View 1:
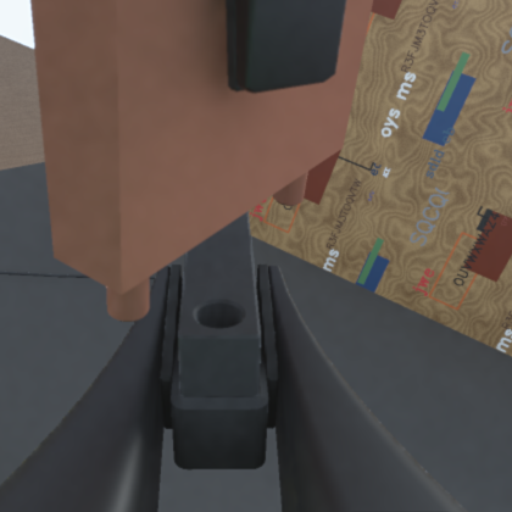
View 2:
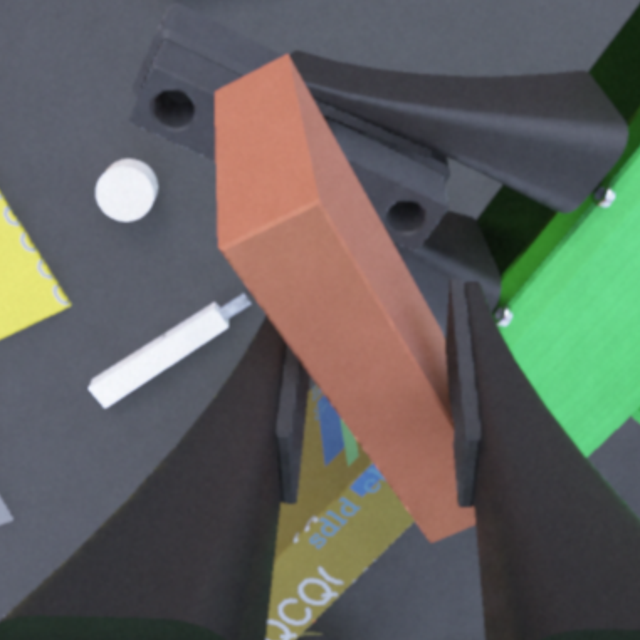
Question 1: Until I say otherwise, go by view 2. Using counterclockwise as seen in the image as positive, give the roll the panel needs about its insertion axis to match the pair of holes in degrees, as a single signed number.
35.7

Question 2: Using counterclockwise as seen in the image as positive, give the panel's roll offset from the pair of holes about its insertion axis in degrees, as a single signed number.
-35.7

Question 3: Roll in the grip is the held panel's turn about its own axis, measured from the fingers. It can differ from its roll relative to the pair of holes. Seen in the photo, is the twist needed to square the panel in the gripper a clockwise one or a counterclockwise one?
It's a clockwise twist.

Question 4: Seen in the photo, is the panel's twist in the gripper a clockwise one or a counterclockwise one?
It's a counterclockwise twist.

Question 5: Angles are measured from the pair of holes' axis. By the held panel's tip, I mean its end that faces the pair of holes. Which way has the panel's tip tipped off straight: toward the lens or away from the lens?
Away from the lens, by 1.7°.

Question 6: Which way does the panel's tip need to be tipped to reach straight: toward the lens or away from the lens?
Toward the lens, by 1.7°.

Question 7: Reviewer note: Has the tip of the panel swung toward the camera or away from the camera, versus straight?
The tip has swung 1.7° away from the camera.

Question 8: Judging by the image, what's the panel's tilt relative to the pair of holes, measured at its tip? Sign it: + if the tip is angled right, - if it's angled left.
-7.0°

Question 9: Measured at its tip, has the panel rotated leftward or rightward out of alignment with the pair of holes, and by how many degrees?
Leftward, 7.0°

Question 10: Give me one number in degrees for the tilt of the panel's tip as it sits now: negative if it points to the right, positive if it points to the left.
+7.0°

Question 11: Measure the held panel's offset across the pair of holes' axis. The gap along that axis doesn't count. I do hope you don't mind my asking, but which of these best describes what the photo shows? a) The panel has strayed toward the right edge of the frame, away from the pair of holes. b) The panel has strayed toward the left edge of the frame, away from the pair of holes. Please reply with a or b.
a

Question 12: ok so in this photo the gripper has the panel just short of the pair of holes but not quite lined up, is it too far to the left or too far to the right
too far to the right

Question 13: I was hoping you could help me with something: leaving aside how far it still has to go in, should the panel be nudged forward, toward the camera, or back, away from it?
forward

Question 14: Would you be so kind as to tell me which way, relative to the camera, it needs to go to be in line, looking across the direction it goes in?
Toward the camera
